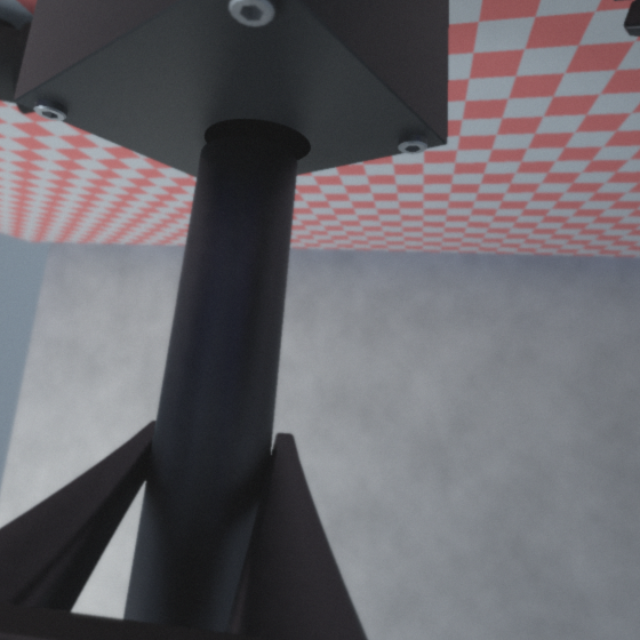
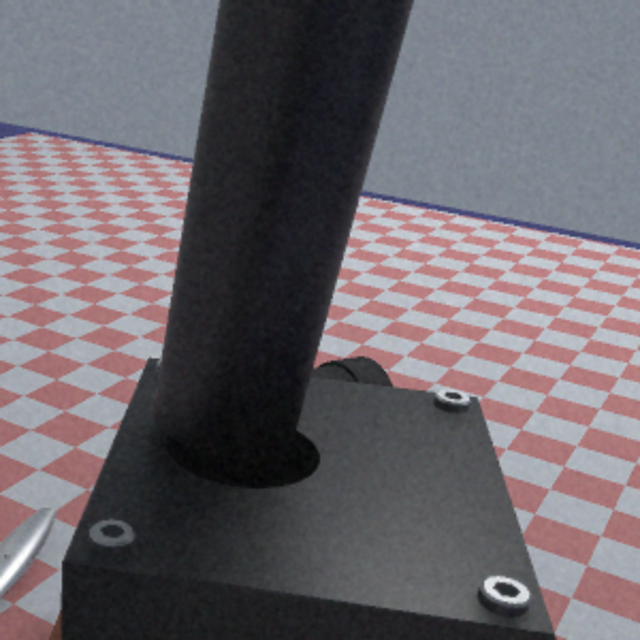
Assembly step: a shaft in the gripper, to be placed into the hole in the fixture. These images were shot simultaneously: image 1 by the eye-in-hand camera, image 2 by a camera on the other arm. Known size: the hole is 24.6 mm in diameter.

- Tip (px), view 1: (249, 162)
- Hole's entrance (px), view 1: (257, 143)
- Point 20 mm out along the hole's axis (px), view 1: (248, 227)
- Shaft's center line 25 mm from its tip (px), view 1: (236, 260)
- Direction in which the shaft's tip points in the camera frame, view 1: [0.08, -0.94, 0.32]
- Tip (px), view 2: (223, 418)
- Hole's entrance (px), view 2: (242, 448)
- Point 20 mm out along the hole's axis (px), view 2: (259, 329)
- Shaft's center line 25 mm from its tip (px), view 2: (255, 273)
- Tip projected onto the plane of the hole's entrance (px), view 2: (222, 429)
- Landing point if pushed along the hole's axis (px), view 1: (250, 154)
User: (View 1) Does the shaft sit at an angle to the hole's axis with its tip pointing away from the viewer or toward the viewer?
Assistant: Away
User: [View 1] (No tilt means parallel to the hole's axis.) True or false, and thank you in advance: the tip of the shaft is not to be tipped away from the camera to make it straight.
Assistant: True
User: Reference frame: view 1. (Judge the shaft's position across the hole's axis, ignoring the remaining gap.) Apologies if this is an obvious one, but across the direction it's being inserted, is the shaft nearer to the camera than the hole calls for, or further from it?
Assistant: further
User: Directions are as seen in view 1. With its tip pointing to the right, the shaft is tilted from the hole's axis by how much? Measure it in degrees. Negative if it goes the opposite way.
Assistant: 1.0
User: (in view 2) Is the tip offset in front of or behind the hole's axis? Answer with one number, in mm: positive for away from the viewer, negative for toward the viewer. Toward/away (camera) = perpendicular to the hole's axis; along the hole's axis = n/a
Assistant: 6
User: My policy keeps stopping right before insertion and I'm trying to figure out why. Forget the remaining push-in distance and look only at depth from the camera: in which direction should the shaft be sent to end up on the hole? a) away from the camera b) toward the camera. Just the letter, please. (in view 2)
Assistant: b
